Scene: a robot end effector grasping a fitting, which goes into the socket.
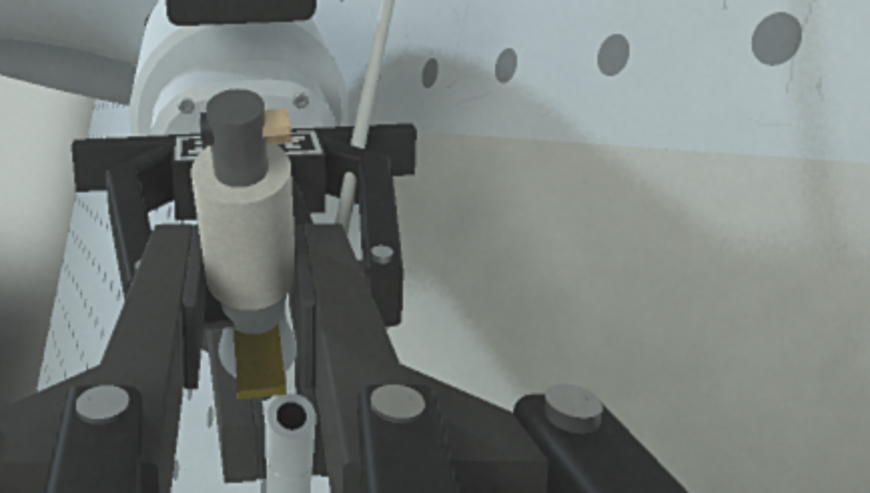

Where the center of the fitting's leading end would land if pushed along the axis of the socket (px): [261, 407]
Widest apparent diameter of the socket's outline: 31 px
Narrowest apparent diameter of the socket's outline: 28 px

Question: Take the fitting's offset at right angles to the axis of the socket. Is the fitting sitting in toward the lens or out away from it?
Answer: out
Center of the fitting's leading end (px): [261, 389]

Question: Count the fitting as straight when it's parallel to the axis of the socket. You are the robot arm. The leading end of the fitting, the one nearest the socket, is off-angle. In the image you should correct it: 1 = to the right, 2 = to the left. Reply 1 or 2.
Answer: 2

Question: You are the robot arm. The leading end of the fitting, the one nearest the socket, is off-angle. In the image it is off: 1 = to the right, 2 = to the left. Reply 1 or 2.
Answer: 1
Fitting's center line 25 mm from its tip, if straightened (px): [262, 280]

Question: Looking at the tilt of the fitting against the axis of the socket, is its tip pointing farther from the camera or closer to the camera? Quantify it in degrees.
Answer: 0.9° closer
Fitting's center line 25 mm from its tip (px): [251, 277]
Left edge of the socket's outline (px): [276, 415]
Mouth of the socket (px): [291, 415]

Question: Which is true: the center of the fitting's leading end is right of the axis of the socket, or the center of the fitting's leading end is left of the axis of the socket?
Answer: Left

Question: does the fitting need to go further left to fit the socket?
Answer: no
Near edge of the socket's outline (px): [291, 430]
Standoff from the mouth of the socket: 4.8 mm
